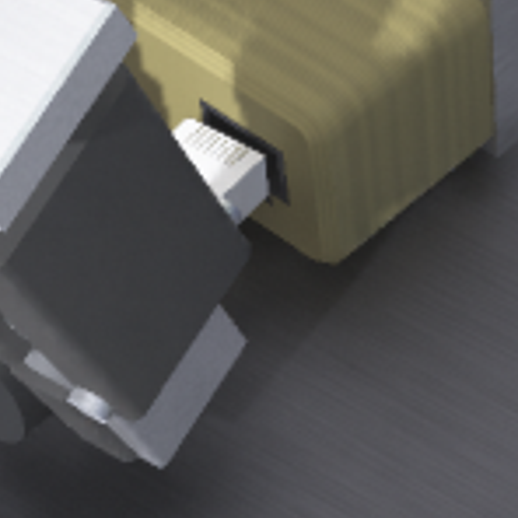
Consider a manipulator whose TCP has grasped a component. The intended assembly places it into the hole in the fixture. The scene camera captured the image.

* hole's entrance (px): [244, 152]
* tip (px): [230, 155]
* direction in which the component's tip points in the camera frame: [0.56, -0.65, 0.51]
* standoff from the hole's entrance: 2 mm
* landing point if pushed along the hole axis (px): [240, 147]
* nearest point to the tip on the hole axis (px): [234, 160]

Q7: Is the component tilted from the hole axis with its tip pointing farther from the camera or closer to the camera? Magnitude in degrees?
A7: farther, 6 degrees

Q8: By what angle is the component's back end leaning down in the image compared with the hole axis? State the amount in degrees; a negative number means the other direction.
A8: 4

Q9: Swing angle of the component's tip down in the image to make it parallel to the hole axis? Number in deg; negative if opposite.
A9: 4
